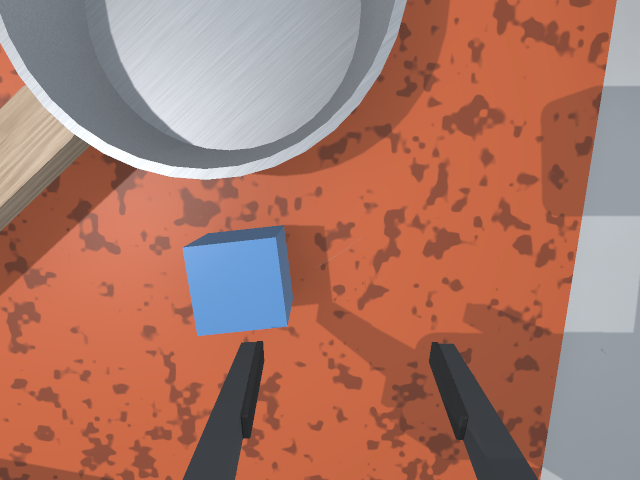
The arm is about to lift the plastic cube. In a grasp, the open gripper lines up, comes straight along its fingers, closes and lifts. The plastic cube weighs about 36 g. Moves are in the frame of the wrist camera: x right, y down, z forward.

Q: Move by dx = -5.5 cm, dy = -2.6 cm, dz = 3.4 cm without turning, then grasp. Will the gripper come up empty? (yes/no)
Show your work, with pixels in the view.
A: Open fingertips: (145, 268) and (279, 269)
Their height above the table: 1.0 cm
Way in: a finger hits the plastic cube at (274, 312).
Answer: yes

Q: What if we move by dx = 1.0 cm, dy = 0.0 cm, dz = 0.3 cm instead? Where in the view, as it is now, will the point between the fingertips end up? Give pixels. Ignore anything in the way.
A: (375, 348)

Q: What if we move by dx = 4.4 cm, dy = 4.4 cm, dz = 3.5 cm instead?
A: (444, 430)
